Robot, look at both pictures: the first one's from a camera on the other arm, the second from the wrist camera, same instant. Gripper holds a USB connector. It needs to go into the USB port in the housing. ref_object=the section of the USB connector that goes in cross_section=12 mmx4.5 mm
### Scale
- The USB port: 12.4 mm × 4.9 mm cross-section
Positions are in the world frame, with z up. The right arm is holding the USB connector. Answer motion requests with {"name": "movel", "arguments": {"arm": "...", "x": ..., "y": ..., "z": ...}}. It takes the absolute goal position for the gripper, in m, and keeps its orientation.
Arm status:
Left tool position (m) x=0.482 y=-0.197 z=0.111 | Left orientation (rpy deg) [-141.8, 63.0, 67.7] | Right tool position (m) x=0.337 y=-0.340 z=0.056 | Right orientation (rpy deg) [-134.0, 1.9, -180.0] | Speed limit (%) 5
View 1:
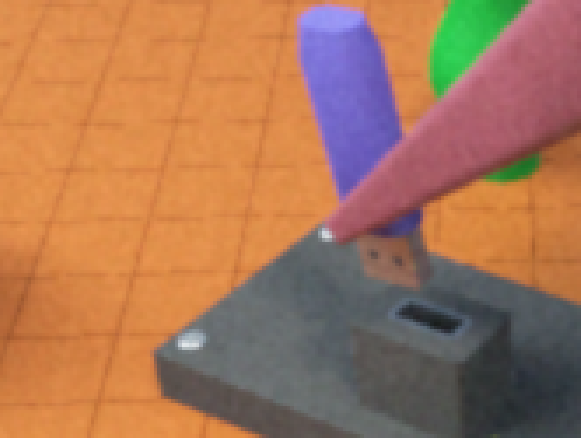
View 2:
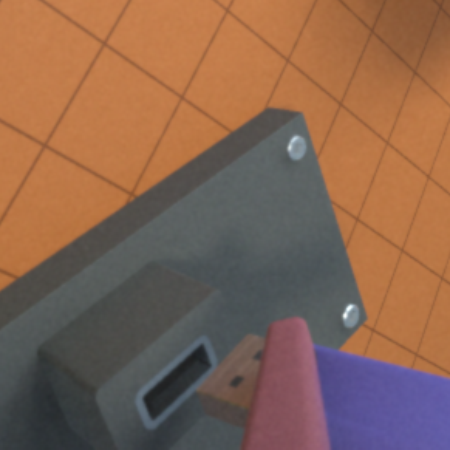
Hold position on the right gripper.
{"name": "movel", "arguments": {"arm": "right", "x": 0.337, "y": -0.340, "z": 0.056}}
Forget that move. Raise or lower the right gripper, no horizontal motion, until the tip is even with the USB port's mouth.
{"name": "movel", "arguments": {"arm": "right", "x": 0.337, "y": -0.340, "z": 0.046}}
